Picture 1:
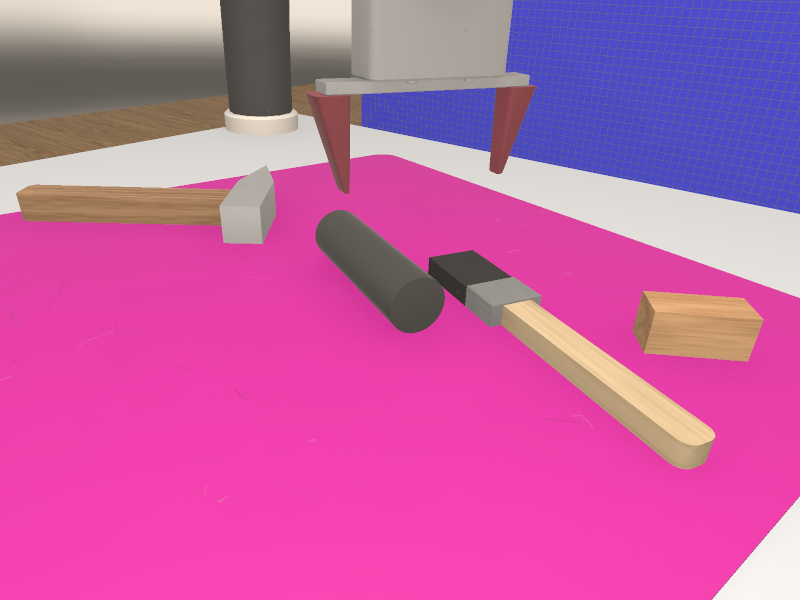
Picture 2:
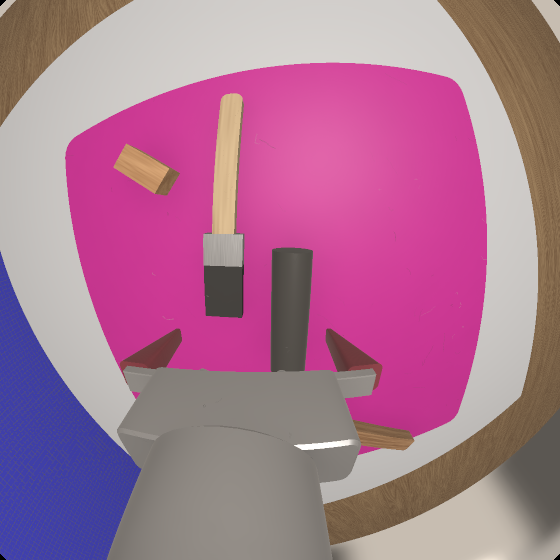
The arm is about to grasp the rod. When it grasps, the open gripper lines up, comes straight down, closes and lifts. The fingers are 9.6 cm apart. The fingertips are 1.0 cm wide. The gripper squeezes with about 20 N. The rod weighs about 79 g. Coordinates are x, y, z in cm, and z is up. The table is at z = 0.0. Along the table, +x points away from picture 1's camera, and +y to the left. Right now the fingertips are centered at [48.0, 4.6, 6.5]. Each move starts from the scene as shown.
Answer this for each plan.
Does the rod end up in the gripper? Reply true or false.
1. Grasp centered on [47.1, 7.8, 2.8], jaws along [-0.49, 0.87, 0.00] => false
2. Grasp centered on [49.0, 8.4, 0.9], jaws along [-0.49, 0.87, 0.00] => true
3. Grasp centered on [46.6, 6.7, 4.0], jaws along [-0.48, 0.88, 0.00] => false
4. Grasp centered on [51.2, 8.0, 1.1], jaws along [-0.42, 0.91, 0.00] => true
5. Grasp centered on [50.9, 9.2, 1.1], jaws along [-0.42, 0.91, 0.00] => true
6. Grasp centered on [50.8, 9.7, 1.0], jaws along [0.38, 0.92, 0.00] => false
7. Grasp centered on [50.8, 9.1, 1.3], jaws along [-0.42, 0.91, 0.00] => true
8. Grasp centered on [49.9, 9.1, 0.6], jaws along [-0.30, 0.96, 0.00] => true
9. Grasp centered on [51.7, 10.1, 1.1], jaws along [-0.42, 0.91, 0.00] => true
